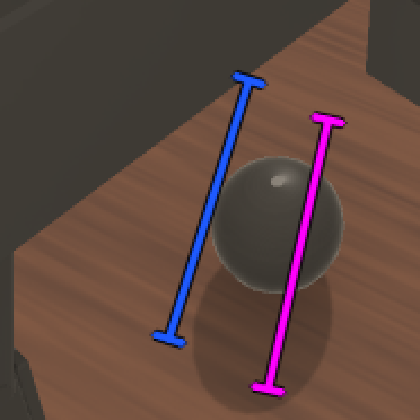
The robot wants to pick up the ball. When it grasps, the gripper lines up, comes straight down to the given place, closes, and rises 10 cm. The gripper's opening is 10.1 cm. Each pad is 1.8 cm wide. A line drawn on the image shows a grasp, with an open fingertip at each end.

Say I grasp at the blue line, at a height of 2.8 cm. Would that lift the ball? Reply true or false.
false
